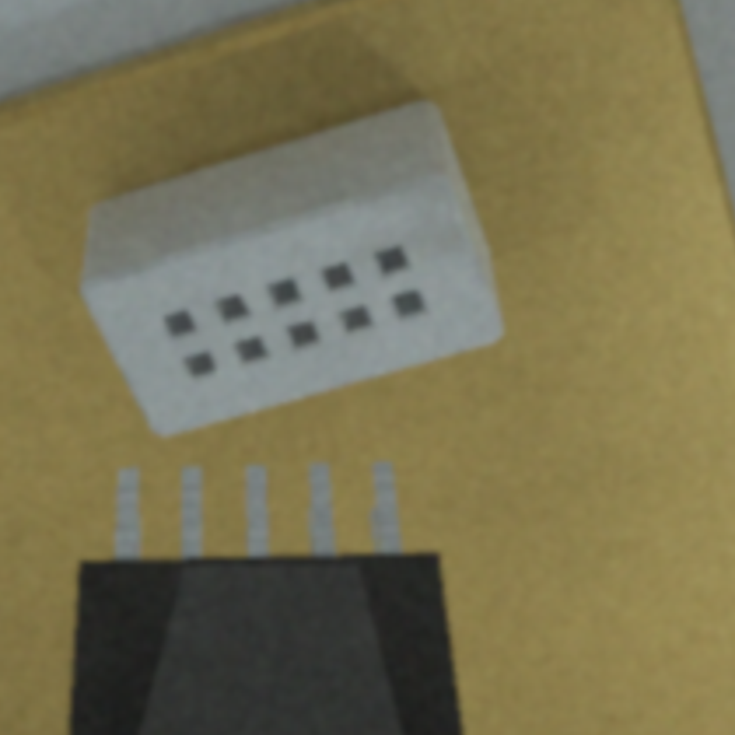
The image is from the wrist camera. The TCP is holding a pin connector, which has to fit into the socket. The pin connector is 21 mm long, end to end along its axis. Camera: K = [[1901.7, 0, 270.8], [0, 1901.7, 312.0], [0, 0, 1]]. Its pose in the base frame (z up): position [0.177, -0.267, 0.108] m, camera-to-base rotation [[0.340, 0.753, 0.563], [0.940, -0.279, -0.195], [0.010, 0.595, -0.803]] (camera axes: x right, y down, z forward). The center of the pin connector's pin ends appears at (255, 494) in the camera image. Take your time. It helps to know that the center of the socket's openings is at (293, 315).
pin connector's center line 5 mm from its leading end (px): (258, 560)
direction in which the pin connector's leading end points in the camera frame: [-0.03, -0.64, 0.76]
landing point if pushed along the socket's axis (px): (254, 321)
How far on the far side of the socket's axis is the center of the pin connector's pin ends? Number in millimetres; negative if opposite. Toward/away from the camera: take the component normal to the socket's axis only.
0.4
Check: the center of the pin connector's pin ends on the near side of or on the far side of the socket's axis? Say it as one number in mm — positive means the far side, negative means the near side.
0.4
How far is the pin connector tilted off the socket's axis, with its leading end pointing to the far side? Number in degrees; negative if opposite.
-4
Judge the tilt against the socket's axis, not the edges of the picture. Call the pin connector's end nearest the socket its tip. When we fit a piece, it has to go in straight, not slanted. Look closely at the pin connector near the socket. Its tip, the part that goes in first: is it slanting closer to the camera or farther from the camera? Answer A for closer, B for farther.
A
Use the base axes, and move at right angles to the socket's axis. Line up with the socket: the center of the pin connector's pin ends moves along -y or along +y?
+y
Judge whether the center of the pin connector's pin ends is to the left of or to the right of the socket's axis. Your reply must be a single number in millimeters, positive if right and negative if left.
-2.5
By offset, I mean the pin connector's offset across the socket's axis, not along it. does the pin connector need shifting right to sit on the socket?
yes
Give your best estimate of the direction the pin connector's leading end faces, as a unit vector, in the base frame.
[-0.07, 0.00, -1.00]
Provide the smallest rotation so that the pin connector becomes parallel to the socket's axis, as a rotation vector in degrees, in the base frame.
[0, -4, 0]
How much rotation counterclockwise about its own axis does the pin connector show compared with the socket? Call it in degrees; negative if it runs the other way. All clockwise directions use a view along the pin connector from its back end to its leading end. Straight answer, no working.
-20
